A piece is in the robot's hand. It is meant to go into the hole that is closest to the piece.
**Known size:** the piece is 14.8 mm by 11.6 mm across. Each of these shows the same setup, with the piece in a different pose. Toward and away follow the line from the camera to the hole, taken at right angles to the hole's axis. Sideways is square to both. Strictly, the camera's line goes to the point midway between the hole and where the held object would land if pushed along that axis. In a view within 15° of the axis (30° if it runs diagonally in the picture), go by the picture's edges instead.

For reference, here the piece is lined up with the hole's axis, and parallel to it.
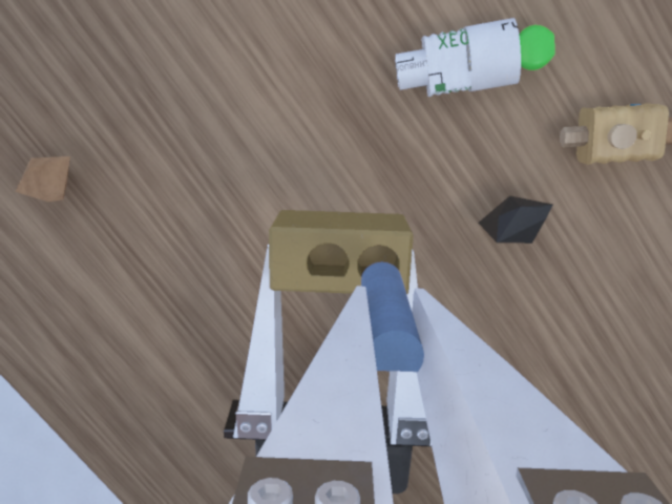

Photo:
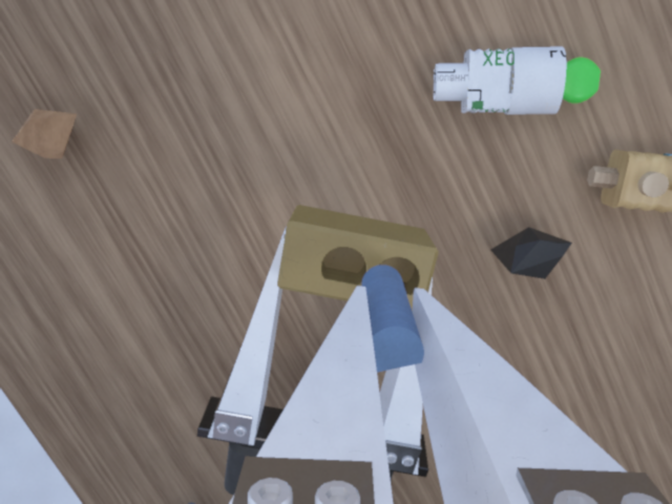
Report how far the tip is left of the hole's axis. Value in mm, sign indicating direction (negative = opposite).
5.7
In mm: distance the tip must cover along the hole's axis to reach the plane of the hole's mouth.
5.2 mm

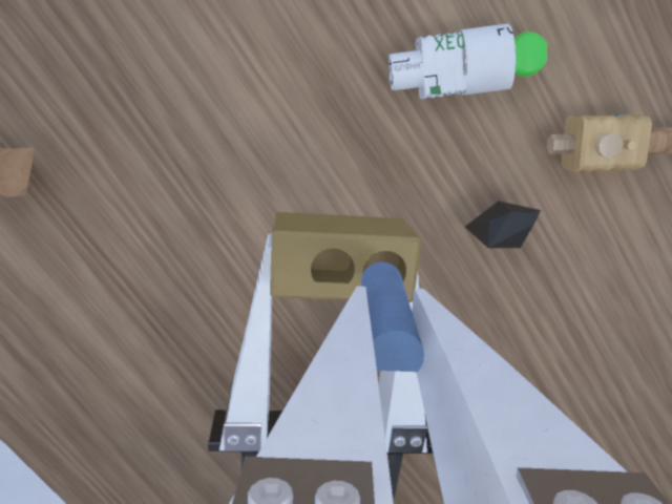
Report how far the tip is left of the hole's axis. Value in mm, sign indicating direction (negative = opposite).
2.7
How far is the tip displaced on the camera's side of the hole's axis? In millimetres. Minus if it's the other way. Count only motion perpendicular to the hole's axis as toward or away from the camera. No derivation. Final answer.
1.8
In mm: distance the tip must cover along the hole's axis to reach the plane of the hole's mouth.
11.2 mm

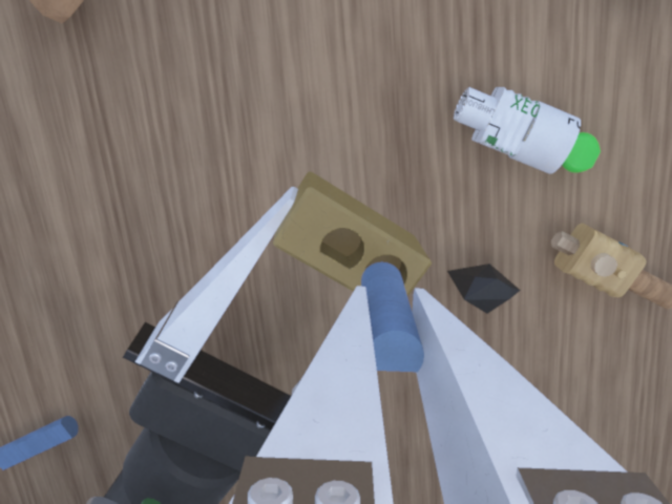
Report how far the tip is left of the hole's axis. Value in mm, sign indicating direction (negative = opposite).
2.3
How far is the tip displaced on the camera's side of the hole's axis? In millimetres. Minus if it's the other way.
3.7
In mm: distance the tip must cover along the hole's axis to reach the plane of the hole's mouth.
12.4 mm

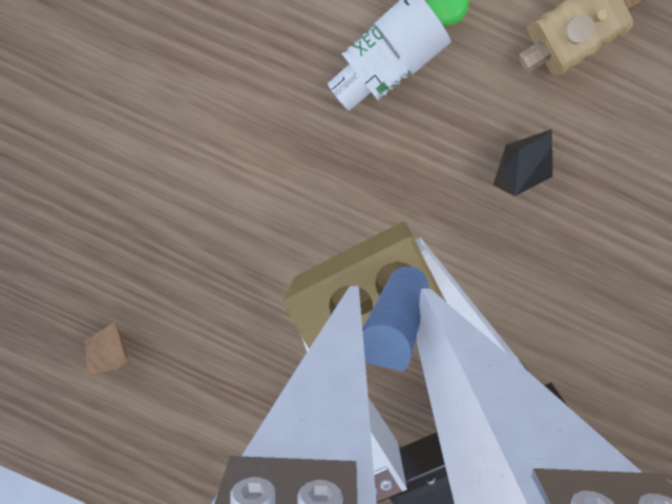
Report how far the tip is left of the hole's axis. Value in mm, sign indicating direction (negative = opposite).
-3.6
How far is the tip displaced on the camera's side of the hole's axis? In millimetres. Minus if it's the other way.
1.1
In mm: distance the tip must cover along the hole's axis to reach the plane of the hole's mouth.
9.5 mm
